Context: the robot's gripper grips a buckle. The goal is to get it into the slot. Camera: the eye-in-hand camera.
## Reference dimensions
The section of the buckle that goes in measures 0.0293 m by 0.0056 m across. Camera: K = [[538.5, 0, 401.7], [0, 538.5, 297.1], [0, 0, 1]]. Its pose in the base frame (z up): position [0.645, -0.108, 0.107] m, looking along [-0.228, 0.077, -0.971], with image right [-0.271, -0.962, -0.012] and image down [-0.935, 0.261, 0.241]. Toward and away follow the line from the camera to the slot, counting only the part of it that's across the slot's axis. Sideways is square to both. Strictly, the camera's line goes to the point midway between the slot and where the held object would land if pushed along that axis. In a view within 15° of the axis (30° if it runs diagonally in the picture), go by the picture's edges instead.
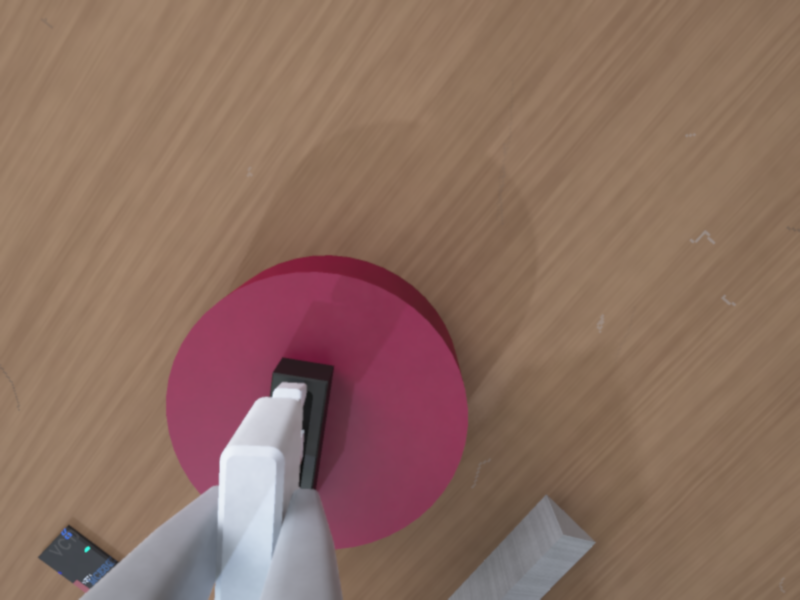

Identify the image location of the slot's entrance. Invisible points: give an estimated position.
(290, 450)

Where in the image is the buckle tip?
(290, 441)

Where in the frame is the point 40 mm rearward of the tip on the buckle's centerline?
(253, 546)

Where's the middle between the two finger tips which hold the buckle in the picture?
(265, 507)

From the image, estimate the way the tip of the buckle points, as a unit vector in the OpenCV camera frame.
[-0.07, -0.11, 0.99]

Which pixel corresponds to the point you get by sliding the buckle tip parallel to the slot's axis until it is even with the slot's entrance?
(293, 433)

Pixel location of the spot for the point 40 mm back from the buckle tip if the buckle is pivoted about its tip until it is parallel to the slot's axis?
(232, 578)

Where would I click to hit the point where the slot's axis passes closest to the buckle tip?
(286, 459)

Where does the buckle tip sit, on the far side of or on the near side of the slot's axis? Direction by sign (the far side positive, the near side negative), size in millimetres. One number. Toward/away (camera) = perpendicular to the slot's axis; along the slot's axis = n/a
-4.3

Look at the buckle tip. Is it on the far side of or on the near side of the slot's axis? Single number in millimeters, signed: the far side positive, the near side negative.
-4.3

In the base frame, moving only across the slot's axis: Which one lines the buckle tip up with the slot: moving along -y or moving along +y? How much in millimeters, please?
+y, 2.1 mm

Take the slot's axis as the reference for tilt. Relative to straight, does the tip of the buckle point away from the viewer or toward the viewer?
away

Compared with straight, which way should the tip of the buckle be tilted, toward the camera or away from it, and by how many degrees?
Toward the camera, 9°

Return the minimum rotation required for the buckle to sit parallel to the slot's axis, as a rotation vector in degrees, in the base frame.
[-7, -6, 0]

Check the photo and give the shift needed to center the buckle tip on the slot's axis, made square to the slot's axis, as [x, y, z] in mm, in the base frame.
[-3.8, 2.1, 0.0]

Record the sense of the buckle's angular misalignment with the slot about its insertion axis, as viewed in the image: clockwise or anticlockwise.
anticlockwise

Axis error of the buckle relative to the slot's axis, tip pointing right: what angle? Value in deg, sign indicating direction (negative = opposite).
-1
